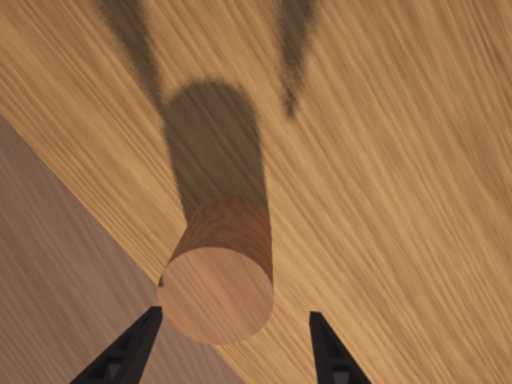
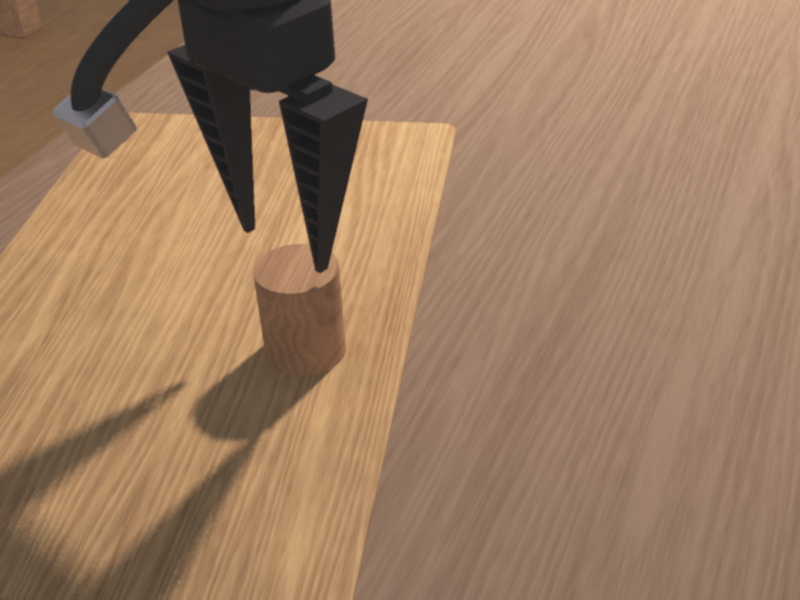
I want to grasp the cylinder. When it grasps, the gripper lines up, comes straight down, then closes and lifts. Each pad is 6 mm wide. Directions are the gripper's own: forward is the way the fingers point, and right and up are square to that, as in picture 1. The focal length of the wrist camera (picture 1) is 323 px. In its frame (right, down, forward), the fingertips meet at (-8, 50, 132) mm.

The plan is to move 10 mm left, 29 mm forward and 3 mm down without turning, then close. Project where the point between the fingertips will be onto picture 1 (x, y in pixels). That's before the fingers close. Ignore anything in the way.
(220, 278)

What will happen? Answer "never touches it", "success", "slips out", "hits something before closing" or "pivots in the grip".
success
